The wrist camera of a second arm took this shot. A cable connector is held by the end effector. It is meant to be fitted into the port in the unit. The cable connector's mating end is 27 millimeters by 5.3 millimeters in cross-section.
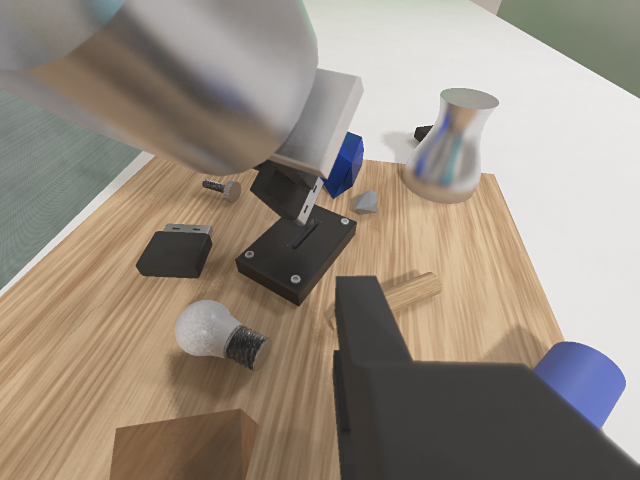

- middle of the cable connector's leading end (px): (310, 203)
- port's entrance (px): (305, 232)
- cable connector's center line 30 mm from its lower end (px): (275, 166)
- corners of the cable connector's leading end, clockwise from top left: (316, 181), (324, 181), (304, 226), (296, 225)
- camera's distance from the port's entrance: 16.5 cm
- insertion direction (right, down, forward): [-0.03, 0.70, 0.72]
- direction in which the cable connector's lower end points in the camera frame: [0.49, 0.45, 0.75]
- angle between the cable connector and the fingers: 25°
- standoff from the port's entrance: 19 mm
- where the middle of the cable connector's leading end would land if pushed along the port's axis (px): (310, 229)
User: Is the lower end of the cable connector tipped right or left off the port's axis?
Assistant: right
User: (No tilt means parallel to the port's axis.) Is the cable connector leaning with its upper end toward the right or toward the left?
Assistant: Its upper end is leaning toward the left.
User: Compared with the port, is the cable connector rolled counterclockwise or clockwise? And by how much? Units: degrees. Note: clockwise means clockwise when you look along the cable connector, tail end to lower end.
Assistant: counterclockwise, 3°
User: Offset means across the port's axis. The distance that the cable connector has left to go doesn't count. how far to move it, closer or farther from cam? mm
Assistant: closer, 3 mm
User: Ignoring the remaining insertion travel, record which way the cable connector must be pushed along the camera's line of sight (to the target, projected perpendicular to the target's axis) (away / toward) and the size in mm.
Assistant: Toward, 3 mm
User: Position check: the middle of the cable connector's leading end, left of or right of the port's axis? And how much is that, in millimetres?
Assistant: right, 3 mm
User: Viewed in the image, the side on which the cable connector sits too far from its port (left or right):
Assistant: Right
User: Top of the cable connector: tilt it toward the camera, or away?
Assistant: Away
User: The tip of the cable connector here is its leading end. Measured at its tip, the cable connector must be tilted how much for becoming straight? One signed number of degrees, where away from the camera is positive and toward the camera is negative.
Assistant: -12°
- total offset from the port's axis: 4 mm
